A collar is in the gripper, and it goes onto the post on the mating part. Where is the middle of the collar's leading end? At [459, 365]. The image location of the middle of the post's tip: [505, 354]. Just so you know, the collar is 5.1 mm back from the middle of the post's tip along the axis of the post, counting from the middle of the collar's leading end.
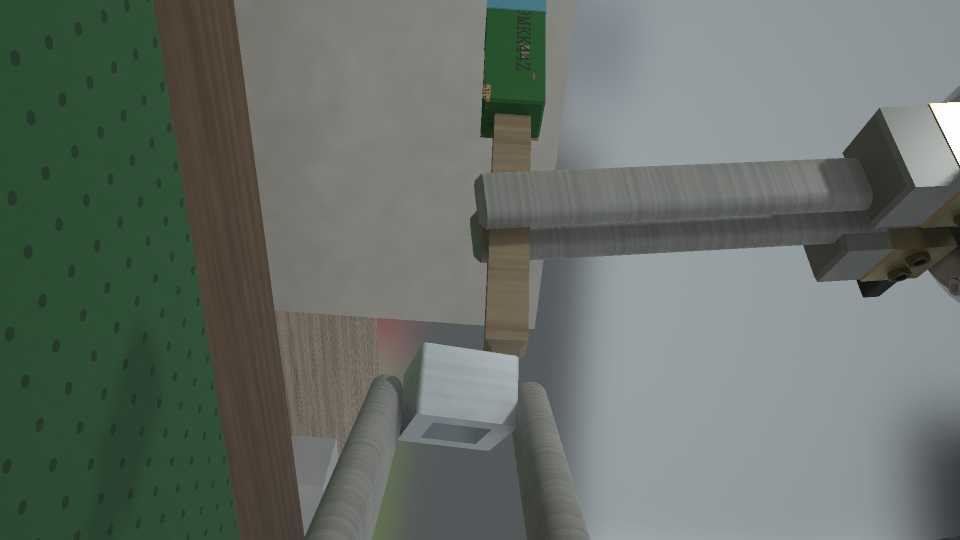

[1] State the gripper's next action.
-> Roll the collar 14° anticlockwise, as seen from its rear end. Move the collar 9.2 mm to the right and 5.8 mm away from the viewer. Then slide it straight on.
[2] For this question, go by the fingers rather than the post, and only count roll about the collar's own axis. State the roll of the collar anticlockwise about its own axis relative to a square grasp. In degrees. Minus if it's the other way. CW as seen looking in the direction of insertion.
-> -14
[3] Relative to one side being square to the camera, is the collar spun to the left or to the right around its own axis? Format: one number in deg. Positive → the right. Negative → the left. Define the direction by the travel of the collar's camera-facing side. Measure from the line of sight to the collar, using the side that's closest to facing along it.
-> 13
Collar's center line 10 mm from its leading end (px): [456, 414]
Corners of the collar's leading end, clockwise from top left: [422, 341], [520, 355], [491, 386], [403, 374]
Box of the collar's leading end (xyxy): [403, 341, 520, 386]
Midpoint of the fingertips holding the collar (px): [457, 408]
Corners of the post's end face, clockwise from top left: [491, 348], [520, 349], [518, 360], [489, 358]
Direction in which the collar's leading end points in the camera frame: [0.04, -0.88, 0.47]
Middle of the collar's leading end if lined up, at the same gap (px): [504, 377]
